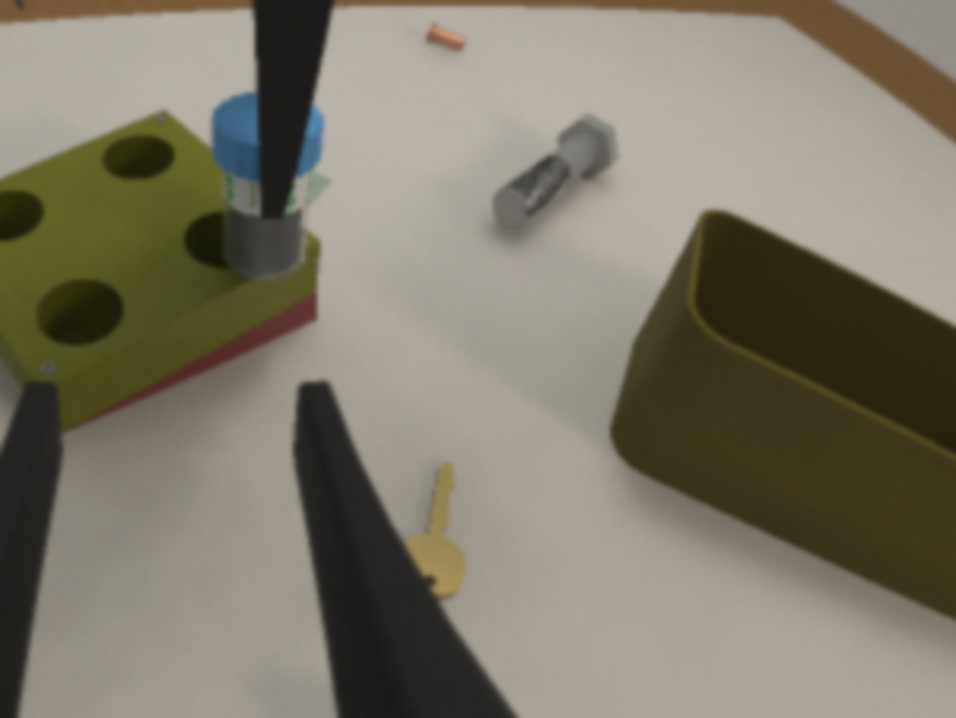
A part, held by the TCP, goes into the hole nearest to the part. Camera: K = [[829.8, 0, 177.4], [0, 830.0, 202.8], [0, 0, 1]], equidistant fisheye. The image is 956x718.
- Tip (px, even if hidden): (264, 255)
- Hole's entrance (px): (224, 238)
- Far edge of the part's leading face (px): (264, 233)
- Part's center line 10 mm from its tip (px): (265, 232)
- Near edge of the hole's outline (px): (223, 268)
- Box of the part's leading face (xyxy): [228, 233, 300, 279]
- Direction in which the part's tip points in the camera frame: [0.04, 0.81, 0.58]
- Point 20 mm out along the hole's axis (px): (224, 195)
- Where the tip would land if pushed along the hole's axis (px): (264, 260)

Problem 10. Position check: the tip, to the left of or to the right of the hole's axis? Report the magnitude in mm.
Right, 14 mm

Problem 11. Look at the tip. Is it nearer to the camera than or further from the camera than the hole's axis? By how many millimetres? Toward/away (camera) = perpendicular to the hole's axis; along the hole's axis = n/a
Nearer, 11 mm

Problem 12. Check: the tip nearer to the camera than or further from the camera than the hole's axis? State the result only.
Nearer

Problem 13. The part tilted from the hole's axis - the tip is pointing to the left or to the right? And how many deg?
0 degrees

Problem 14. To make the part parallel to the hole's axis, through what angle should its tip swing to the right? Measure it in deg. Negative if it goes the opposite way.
0
